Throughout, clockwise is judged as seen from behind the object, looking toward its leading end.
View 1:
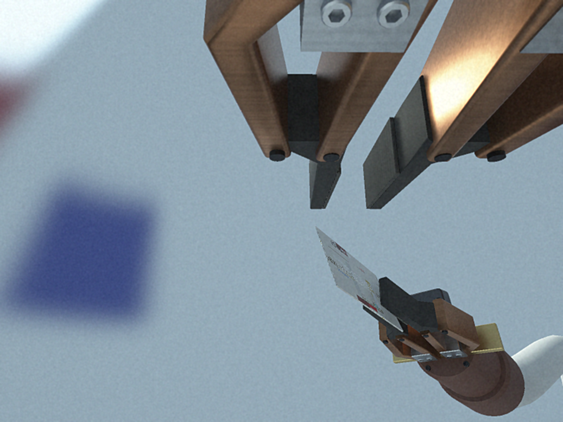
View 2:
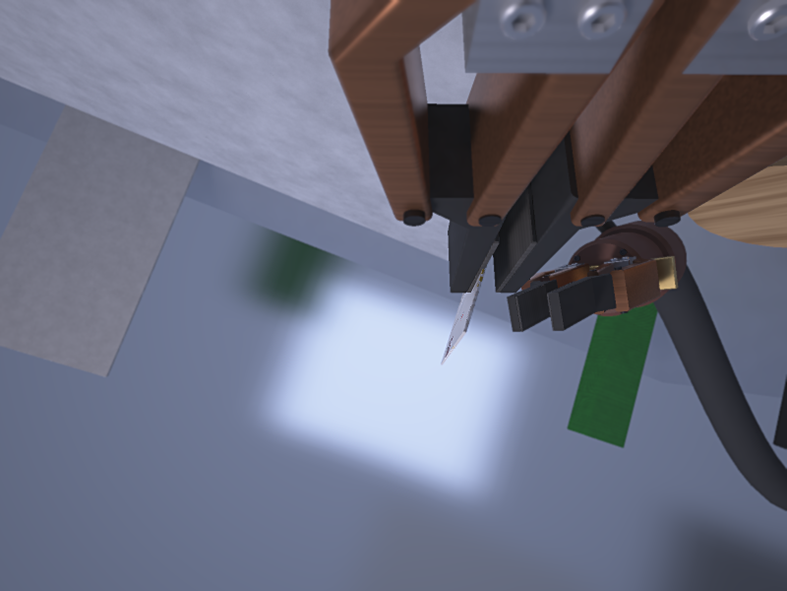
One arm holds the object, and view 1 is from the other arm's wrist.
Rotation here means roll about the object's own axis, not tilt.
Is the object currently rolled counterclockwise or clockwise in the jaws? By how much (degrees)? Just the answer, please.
Clockwise, 19 degrees
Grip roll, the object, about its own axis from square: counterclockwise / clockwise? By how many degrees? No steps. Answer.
Clockwise, 19 degrees
